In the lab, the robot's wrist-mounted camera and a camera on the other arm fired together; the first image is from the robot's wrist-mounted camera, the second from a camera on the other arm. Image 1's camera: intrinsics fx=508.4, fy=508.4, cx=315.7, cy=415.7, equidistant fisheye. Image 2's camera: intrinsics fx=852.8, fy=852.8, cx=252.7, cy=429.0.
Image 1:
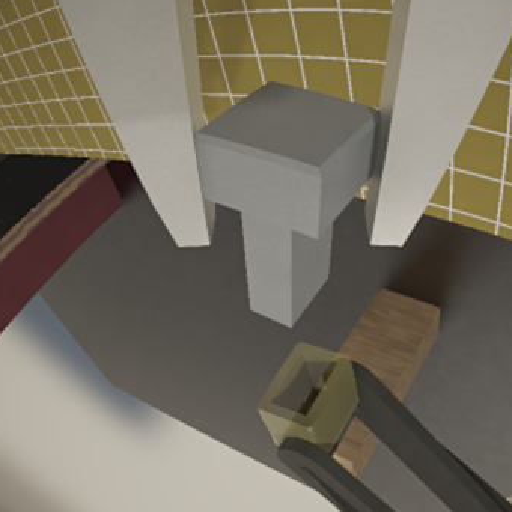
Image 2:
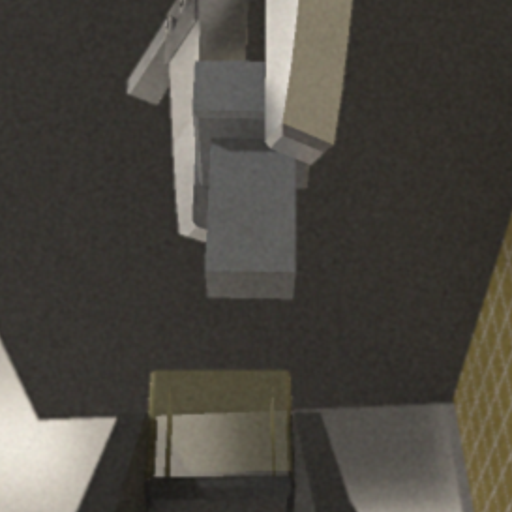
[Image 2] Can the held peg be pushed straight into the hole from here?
No. Tilt the held peg's back end 13° away from the camera, pivoting on its tip. Shift the held peg 0.55 cm left. Then guide it straight in.
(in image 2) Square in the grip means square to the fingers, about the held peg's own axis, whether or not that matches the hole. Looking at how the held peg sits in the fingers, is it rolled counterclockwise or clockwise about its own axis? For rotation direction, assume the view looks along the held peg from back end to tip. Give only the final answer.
Clockwise
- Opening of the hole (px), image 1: (304, 382)
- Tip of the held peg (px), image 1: (290, 293)
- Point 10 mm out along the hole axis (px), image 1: (296, 358)
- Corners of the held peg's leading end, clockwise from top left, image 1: (289, 261), (328, 277), (291, 327), (250, 309)
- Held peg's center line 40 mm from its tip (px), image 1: (291, 141)
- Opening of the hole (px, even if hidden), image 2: (221, 399)
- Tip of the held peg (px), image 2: (250, 285)
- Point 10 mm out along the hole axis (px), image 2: (221, 355)
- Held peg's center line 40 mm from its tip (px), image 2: (254, 118)
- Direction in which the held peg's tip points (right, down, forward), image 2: [-0.02, 0.94, -0.35]
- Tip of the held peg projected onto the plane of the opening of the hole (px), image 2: (252, 400)
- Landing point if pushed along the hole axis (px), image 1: (313, 366)
